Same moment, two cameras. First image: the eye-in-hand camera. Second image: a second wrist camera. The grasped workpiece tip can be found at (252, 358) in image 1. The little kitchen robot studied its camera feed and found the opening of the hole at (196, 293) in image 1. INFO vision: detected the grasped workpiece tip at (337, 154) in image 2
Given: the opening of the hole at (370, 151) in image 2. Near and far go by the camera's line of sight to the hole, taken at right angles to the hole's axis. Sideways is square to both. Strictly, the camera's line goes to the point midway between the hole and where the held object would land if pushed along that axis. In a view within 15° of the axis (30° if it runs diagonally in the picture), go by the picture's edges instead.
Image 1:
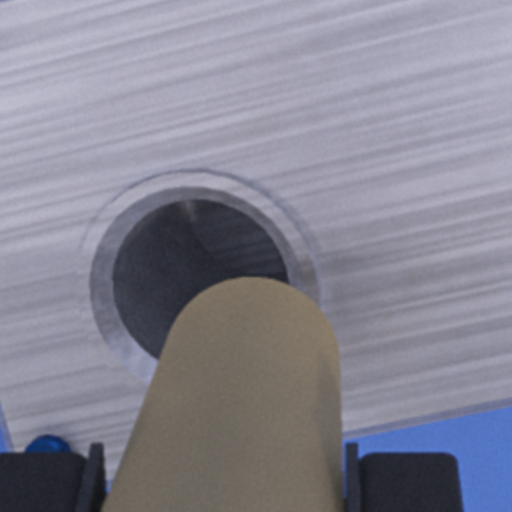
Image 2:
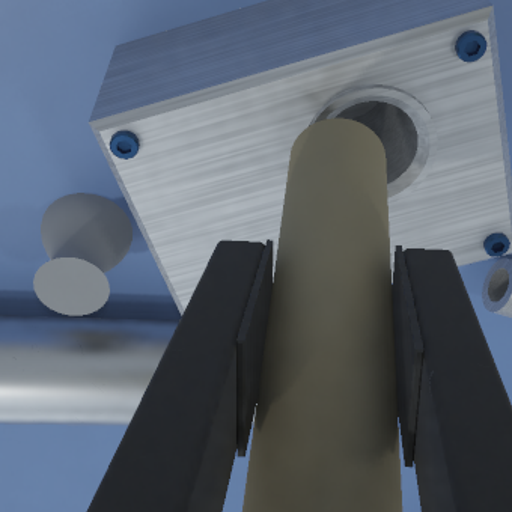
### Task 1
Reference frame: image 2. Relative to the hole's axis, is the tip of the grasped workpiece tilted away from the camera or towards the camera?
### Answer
Towards

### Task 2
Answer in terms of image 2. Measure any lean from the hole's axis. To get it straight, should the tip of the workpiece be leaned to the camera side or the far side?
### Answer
Lean it 2° to the far side.

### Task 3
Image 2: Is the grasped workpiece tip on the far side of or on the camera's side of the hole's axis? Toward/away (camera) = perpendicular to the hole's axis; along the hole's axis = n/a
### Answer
Camera's side

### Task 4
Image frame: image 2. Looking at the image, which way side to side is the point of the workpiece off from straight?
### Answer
Right

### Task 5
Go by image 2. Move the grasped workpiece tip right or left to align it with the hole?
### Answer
Right

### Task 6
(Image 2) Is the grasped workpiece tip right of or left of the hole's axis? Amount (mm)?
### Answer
6.3 mm left
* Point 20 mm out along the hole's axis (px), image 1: (147, 364)
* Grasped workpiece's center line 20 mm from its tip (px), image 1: (241, 428)
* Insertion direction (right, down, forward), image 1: [0.14, -0.13, 0.98]
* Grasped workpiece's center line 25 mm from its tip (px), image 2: (334, 237)
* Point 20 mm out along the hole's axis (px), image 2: (388, 204)
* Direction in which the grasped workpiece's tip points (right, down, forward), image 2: [0.07, -0.64, 0.76]
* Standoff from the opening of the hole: 7.9 mm
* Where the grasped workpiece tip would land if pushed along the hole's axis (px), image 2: (333, 135)
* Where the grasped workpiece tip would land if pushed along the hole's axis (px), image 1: (266, 330)
